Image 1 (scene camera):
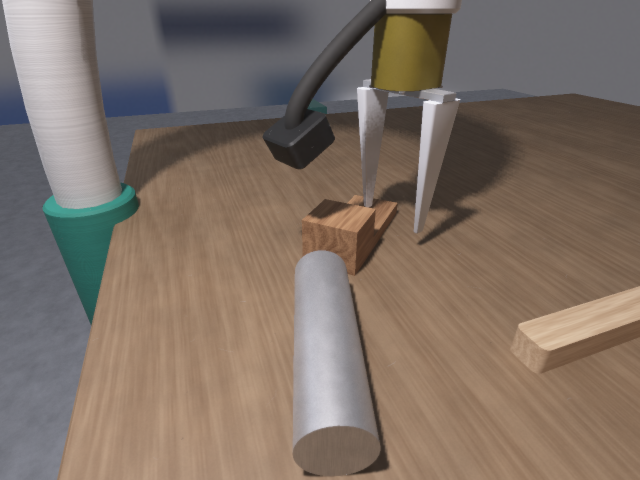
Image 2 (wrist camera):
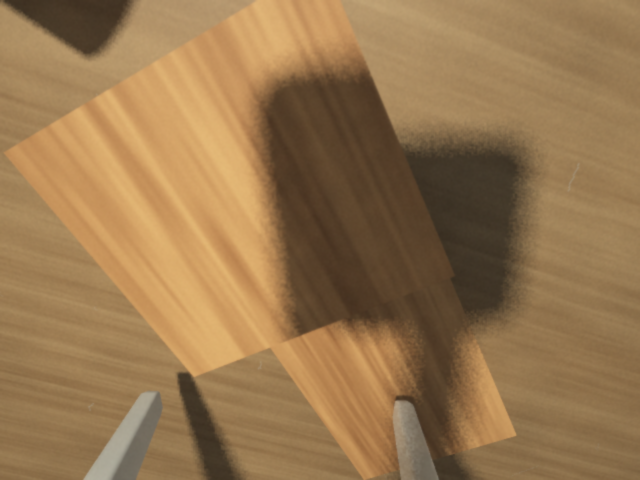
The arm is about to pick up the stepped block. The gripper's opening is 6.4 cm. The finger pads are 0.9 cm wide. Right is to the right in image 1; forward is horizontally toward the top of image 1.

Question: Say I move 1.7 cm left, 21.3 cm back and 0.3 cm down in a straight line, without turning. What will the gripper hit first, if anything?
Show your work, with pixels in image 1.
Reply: Path of the gripper's tip: (391, 218) to (424, 416)
Height above the table: 1.7 cm to 1.4 cm
After 5.1 cm, a finger hits the stepped block at (367, 207).
Answer: The stepped block
